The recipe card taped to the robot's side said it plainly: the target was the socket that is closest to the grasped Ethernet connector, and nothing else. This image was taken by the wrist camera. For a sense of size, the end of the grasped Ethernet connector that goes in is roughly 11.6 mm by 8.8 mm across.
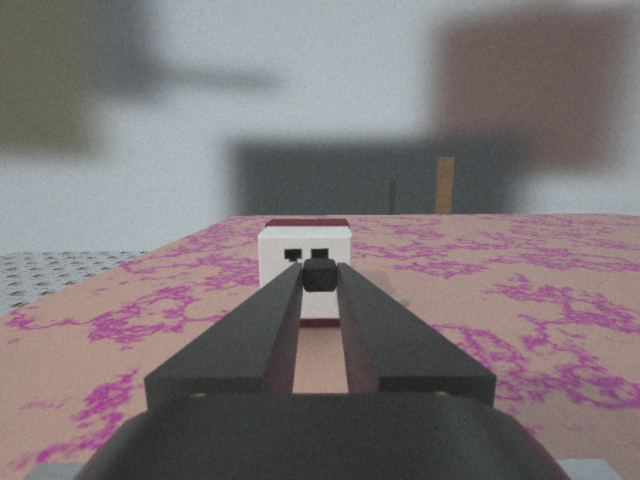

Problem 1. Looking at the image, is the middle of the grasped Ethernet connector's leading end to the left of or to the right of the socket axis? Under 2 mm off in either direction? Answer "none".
none
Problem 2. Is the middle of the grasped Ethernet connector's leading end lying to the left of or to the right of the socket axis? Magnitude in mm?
0 mm
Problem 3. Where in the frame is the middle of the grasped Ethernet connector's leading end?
(319,263)
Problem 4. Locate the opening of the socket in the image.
(319,253)
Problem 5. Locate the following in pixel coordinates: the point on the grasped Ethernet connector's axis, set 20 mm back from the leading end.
(319,272)
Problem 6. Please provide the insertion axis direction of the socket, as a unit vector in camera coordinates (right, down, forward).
[0.00, -0.19, 0.98]
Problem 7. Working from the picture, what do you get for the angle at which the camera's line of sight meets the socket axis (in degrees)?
13
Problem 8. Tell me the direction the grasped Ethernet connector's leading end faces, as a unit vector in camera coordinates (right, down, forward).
[0.00, -0.19, 0.98]
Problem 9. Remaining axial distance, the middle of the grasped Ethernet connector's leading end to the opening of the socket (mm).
Can't tell exactly when looking along the axis: probably 6 to 30 mm. A side view would settle it.
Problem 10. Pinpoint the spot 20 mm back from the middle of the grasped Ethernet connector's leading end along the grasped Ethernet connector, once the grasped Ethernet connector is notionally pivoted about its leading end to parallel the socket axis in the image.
(319,272)
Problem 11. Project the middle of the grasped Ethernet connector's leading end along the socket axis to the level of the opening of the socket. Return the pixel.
(319,253)
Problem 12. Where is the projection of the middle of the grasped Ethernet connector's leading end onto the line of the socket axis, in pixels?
(319,263)
